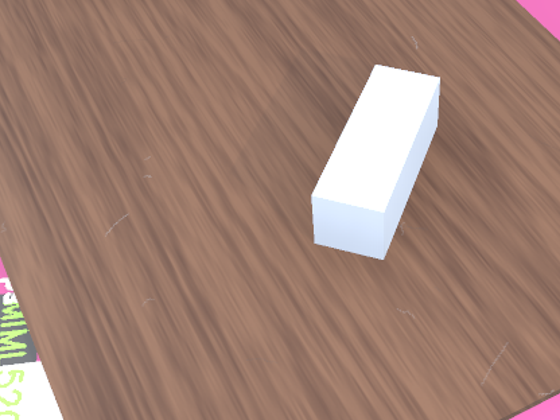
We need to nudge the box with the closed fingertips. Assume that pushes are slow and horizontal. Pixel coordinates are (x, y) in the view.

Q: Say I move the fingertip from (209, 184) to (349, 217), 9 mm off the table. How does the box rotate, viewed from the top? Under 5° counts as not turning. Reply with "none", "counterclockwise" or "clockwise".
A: counterclockwise
